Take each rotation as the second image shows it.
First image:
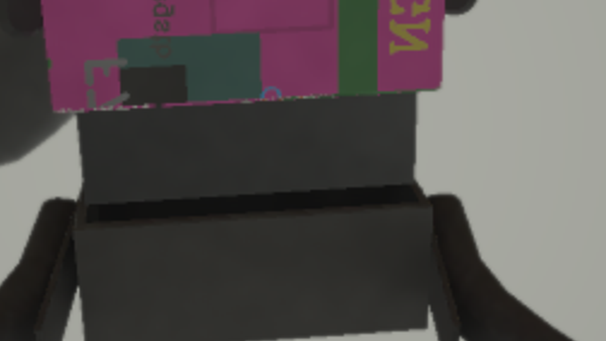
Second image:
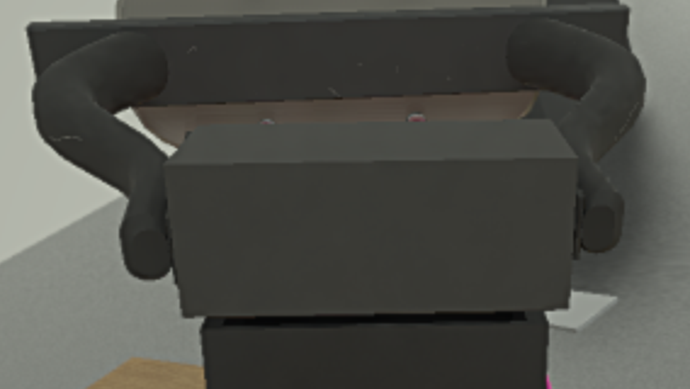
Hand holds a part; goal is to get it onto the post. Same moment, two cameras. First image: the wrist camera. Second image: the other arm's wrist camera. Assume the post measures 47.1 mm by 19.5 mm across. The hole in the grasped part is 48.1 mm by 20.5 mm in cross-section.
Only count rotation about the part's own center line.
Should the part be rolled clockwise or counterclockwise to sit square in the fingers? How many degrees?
Counterclockwise, 6°
